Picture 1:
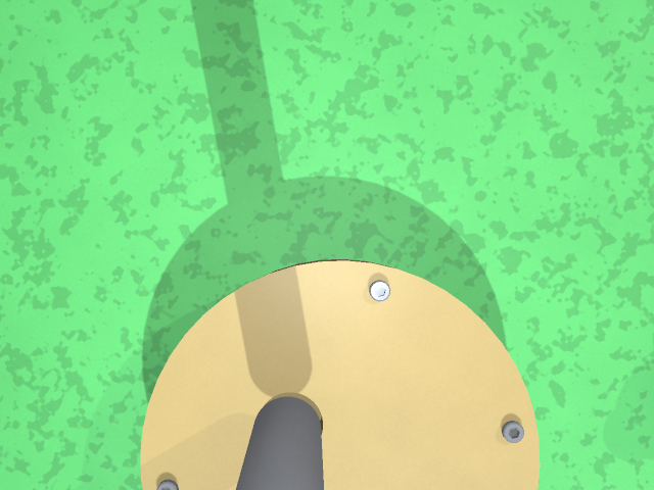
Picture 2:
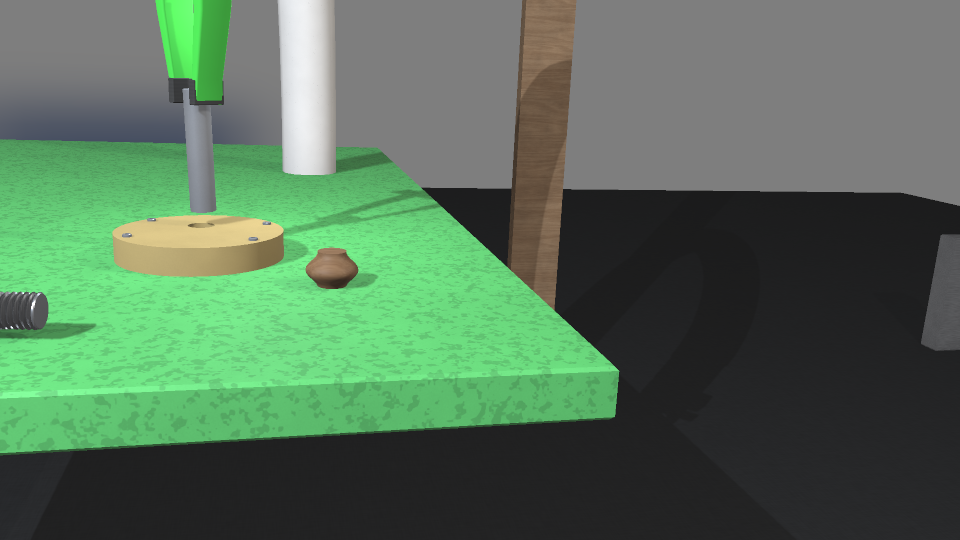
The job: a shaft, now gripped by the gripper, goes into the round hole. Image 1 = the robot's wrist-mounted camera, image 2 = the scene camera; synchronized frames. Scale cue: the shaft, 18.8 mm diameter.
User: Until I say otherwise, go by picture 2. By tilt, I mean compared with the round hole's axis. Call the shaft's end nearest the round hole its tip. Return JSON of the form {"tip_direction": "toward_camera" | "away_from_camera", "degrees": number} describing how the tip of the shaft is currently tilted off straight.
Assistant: {"tip_direction": "away_from_camera", "degrees": 3}
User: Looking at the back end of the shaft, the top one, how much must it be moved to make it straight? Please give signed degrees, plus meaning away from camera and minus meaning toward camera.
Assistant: +3°
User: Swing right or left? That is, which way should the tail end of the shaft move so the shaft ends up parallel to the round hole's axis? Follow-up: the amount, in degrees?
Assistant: right, 1 degree
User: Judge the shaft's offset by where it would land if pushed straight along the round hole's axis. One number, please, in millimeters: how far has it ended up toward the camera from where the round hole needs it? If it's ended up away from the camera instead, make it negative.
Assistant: -1.4 mm
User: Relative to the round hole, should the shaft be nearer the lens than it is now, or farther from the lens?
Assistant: Nearer
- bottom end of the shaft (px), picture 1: (287, 429)
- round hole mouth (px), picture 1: (290, 425)
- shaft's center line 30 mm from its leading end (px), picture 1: (281, 479)
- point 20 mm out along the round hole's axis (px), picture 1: (285, 449)
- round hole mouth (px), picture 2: (201, 225)
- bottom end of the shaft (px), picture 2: (203, 210)
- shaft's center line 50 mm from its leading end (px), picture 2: (199, 144)
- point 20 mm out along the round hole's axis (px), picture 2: (200, 199)
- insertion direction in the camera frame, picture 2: [-0.05, 0.97, 0.24]
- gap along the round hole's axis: 11.4 mm
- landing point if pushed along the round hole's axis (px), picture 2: (203, 224)
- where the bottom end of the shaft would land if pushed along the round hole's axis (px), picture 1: (289, 417)
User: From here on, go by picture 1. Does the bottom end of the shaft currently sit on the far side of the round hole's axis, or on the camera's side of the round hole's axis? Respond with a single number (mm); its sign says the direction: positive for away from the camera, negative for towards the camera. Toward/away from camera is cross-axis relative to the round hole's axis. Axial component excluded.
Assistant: -2.3
